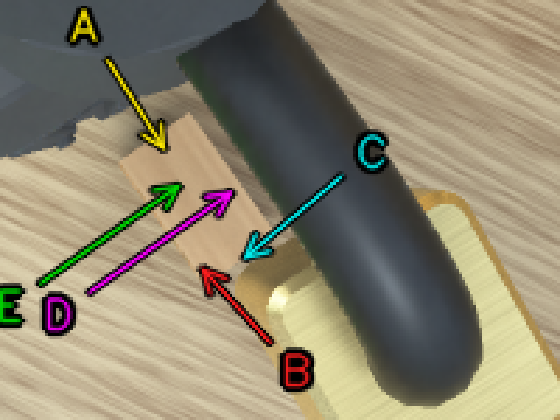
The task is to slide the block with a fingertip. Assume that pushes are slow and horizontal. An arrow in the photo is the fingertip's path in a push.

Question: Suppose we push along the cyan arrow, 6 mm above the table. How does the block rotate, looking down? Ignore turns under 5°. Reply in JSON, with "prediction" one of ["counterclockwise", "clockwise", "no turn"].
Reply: {"prediction": "clockwise"}
